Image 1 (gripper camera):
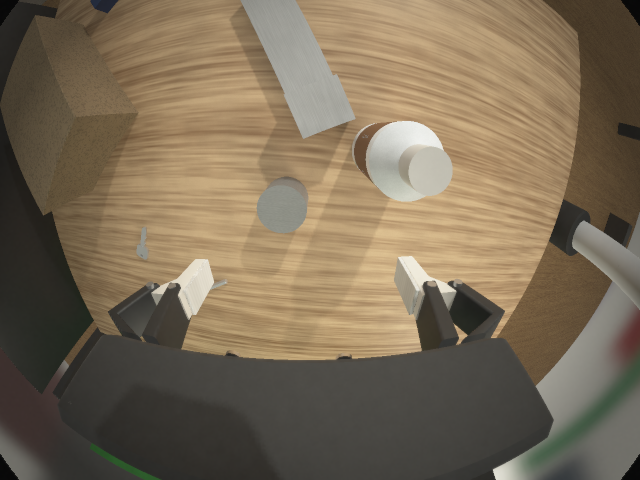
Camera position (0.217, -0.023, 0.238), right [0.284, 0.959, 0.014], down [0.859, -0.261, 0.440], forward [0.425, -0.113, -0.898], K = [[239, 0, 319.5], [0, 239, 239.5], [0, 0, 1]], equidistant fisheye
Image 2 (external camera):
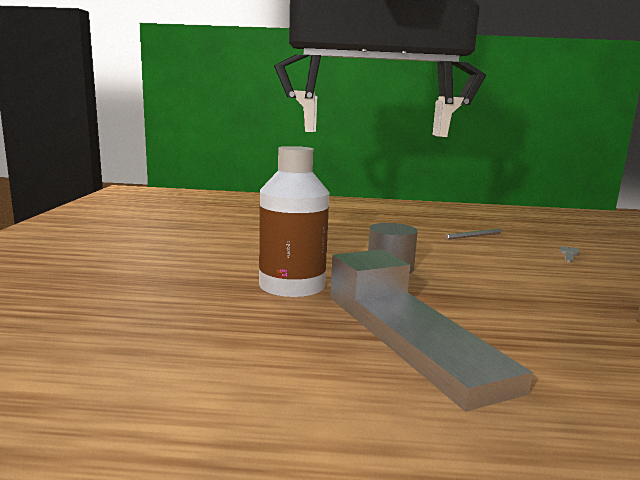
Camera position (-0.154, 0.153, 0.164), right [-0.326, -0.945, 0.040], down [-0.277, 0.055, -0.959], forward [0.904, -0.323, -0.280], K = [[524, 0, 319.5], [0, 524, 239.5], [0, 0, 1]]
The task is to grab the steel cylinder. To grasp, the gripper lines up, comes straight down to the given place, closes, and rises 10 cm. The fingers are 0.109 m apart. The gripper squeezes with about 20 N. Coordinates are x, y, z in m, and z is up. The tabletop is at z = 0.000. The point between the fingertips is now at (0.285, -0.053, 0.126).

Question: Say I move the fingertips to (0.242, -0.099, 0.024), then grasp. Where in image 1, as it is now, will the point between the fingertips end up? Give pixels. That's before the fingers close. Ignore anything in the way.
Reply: (246, 183)

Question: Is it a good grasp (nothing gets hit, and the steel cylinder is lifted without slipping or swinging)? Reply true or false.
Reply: false

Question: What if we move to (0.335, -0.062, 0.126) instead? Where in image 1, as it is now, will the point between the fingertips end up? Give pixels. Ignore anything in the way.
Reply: (313, 332)

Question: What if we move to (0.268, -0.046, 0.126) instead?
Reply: (302, 241)

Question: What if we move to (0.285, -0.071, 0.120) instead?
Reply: (272, 272)

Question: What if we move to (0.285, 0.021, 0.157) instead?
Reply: (454, 266)
